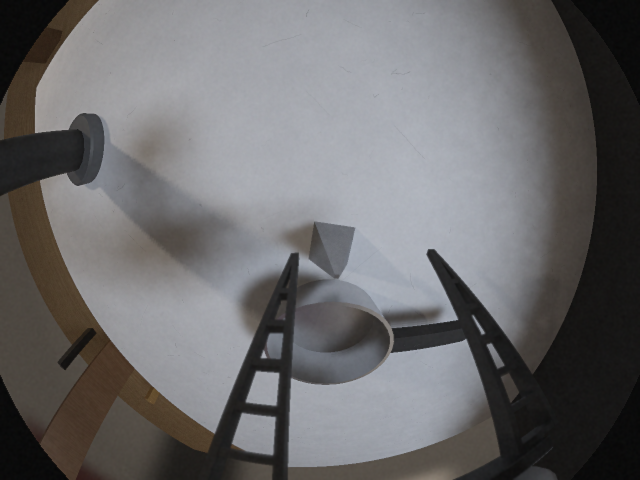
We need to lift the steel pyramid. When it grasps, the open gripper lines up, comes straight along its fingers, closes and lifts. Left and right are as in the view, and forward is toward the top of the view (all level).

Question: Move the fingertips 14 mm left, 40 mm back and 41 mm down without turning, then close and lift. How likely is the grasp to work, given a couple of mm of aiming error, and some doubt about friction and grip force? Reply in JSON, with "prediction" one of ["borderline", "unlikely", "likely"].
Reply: {"prediction": "unlikely"}

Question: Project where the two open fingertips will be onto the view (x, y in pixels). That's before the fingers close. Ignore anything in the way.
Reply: (287, 280) and (378, 277)

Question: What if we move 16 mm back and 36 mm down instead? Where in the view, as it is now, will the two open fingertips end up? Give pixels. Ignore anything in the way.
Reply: (304, 254) and (401, 252)

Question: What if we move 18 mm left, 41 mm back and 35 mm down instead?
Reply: (281, 285) and (374, 283)

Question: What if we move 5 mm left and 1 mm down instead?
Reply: (289, 254) and (419, 251)

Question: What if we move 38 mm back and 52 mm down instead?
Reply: (305, 270) and (391, 267)

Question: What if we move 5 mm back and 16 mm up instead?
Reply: (296, 280) and (438, 273)

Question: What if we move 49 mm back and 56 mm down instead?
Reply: (307, 280) and (388, 277)

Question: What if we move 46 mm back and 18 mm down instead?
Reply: (304, 304) and (402, 299)

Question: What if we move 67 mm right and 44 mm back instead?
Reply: (405, 315) and (485, 301)
